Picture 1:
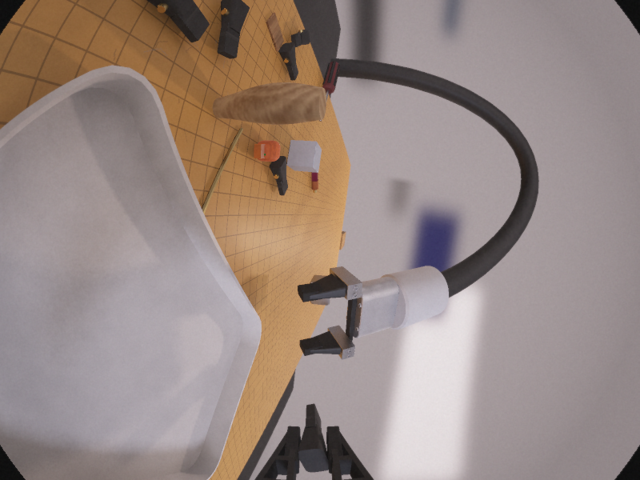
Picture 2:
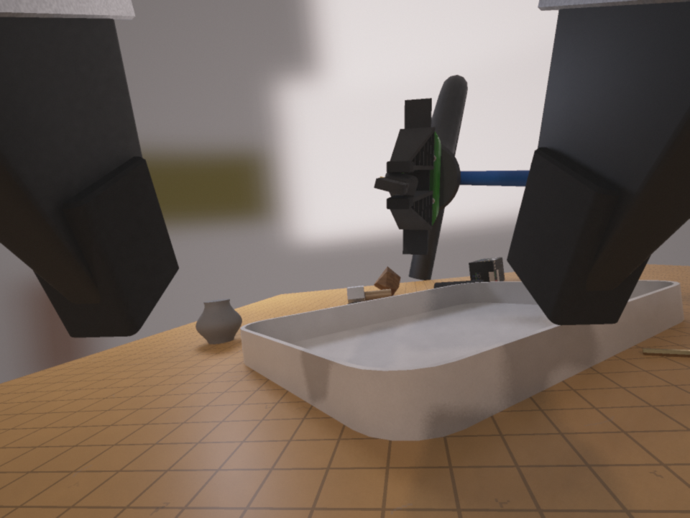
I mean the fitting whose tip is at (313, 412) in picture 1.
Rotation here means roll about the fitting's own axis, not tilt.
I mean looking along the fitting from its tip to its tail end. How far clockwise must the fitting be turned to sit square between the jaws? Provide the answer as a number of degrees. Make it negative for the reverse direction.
-15

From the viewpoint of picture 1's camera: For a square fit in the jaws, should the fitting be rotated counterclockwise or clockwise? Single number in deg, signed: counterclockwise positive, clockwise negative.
-15

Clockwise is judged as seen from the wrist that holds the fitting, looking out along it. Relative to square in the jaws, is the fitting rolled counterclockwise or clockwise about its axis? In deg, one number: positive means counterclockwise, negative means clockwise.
15

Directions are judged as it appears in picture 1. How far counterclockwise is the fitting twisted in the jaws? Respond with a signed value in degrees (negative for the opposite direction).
15
